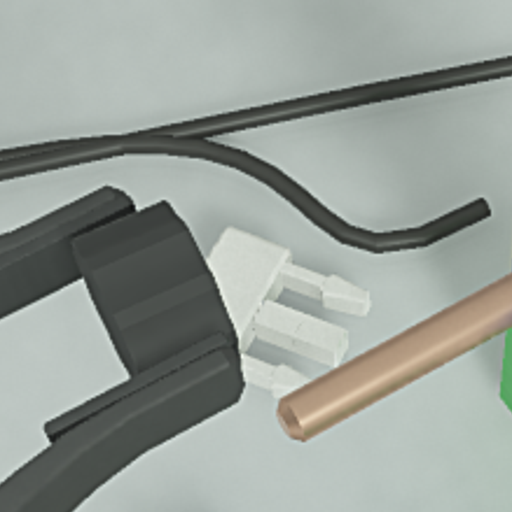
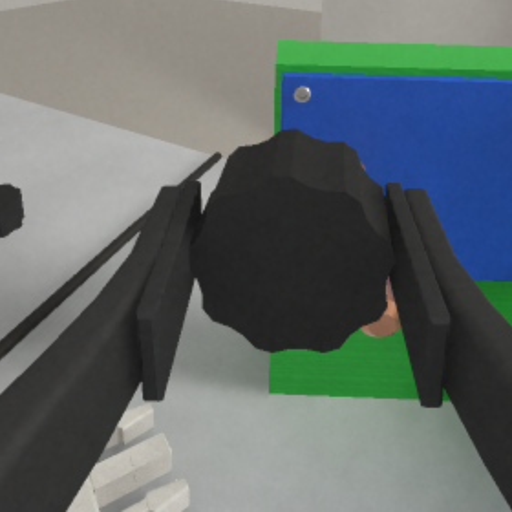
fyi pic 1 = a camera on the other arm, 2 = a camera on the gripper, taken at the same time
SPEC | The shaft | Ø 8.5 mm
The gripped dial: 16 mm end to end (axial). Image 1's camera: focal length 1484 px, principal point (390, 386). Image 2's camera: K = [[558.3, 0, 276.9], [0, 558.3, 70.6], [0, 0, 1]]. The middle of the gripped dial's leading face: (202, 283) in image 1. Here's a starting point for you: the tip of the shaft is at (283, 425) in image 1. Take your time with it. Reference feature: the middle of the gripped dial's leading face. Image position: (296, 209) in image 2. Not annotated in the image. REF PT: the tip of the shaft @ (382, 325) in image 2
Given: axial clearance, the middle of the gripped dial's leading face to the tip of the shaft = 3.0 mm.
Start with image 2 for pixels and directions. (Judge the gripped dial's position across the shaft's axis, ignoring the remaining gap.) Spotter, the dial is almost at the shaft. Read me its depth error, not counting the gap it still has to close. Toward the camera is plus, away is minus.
+26.7 mm
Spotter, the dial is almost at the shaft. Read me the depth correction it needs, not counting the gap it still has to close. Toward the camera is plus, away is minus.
-26.7 mm
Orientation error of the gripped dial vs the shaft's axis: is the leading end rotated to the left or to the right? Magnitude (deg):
Right, 4°
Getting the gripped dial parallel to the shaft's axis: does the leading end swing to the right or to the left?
Left
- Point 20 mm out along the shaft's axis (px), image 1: (176, 484)
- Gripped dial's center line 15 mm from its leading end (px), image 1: (113, 323)
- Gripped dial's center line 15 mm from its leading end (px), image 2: (289, 268)
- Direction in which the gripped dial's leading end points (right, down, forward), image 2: [0.10, -0.29, 0.95]
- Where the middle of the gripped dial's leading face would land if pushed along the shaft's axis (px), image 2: (296, 200)
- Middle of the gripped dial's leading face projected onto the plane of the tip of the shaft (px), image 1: (219, 275)
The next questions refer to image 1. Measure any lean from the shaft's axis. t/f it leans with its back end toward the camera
false
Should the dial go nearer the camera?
No
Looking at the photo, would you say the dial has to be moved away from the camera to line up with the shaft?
Yes
